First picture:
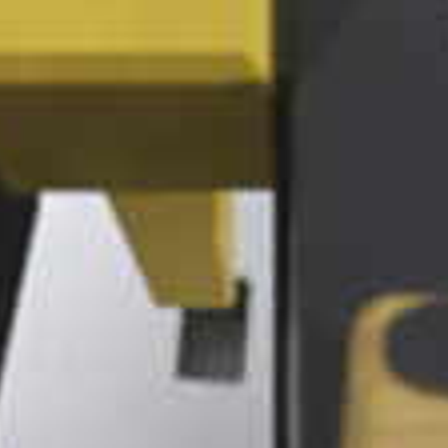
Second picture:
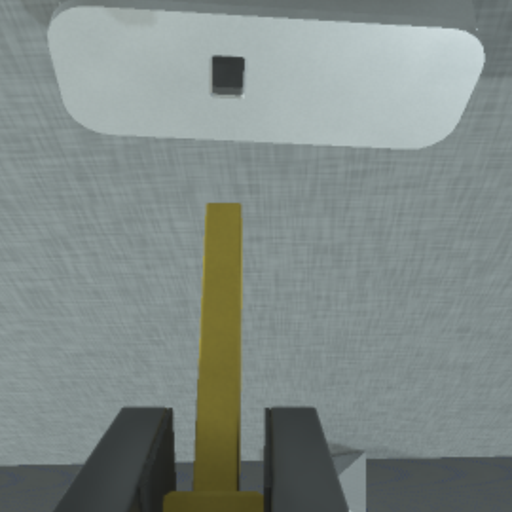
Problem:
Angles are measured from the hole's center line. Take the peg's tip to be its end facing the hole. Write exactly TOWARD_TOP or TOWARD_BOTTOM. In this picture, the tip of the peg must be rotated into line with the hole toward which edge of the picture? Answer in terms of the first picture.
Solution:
TOWARD_BOTTOM
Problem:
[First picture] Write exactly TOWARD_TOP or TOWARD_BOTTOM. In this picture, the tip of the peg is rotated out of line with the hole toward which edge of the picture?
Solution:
TOWARD_TOP
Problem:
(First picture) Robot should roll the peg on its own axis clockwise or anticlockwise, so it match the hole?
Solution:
clockwise
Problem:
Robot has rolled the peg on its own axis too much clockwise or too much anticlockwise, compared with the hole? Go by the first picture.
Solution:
anticlockwise
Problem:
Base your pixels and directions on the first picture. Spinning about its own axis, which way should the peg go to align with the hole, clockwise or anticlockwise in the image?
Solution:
It should go clockwise.
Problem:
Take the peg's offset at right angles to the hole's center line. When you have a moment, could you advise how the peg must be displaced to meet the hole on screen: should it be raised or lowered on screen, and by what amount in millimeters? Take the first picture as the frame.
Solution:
Raised, 0.9 mm
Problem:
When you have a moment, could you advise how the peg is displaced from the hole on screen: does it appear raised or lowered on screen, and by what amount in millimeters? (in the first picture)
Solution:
Lowered, 0.9 mm
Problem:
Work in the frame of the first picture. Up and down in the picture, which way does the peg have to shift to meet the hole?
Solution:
Up
